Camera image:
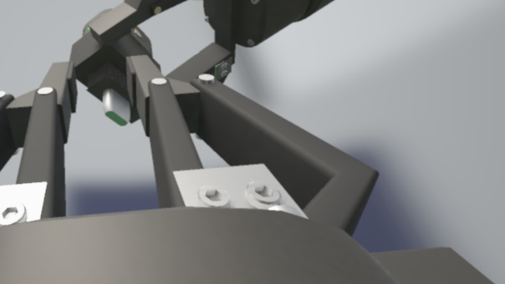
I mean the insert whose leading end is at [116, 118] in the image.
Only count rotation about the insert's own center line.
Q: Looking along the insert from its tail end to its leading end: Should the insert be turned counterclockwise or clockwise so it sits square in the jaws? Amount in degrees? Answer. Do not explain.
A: counterclockwise, 27 deg
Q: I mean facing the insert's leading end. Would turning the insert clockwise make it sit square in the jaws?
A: yes
